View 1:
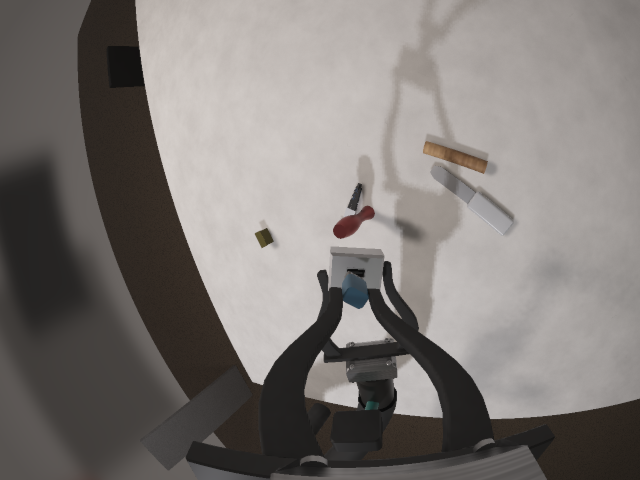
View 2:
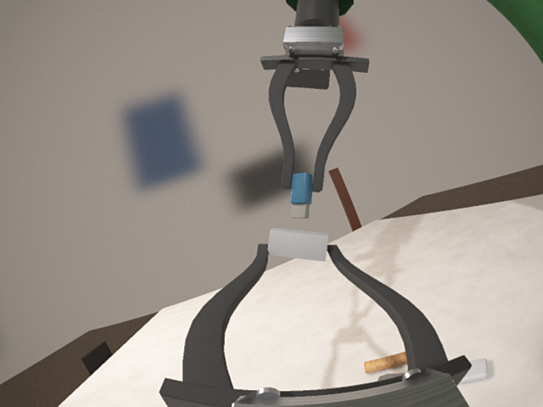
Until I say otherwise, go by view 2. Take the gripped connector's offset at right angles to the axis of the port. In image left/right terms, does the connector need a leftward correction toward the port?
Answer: No

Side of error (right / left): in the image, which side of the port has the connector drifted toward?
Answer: Left

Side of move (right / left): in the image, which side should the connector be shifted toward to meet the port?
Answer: Right
